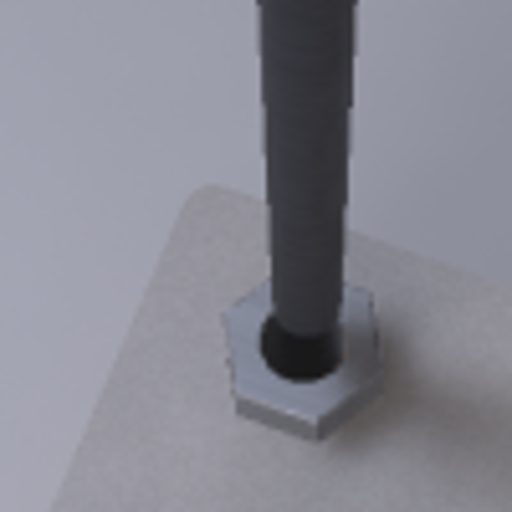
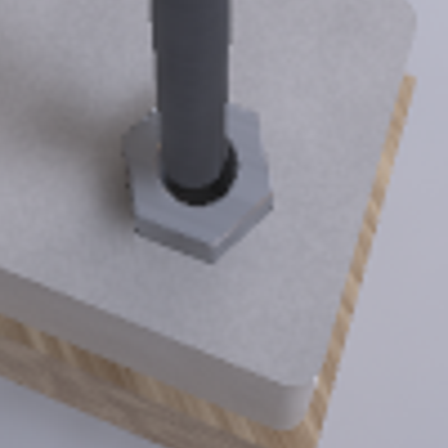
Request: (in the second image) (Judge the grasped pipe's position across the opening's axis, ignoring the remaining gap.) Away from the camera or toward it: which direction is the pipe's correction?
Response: Away from the camera.

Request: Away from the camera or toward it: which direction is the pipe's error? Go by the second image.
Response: Toward the camera.
